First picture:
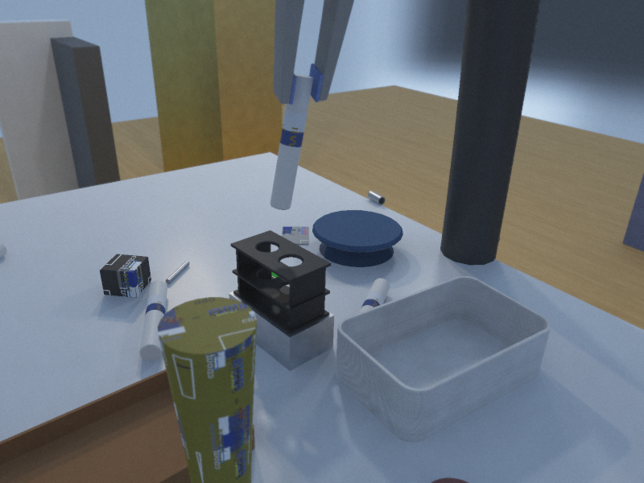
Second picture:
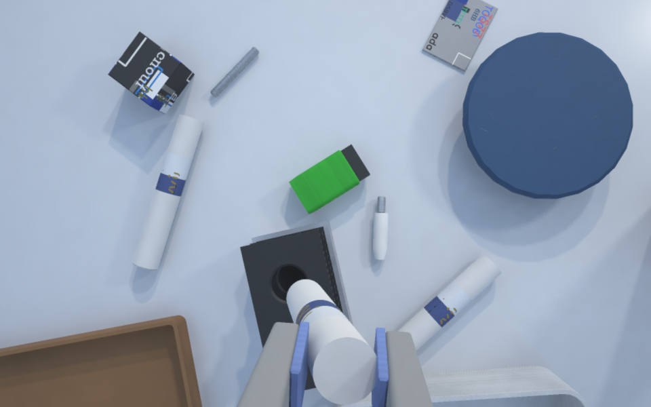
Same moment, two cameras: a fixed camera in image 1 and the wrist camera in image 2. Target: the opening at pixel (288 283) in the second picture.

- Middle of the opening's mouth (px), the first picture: (267, 246)
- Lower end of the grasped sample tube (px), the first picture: (280, 206)
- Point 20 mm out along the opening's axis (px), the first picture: (266, 224)
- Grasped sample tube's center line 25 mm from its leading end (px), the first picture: (285, 176)
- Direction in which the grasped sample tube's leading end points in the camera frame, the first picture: [-0.18, 0.91, 0.37]
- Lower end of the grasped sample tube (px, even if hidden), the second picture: (305, 297)
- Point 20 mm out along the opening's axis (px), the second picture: (283, 289)
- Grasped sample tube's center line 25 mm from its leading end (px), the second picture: (311, 309)
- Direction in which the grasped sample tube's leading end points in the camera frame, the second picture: [-0.14, 0.00, 0.99]
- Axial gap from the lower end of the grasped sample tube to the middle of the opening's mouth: 33.9 mm
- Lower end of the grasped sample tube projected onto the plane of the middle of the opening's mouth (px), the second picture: (311, 286)
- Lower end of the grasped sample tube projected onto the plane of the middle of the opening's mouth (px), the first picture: (280, 244)
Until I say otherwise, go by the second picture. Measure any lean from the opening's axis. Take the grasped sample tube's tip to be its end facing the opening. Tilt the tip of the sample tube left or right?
Right
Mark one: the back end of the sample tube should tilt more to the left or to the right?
left
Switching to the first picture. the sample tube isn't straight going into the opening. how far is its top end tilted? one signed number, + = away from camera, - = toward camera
+4°
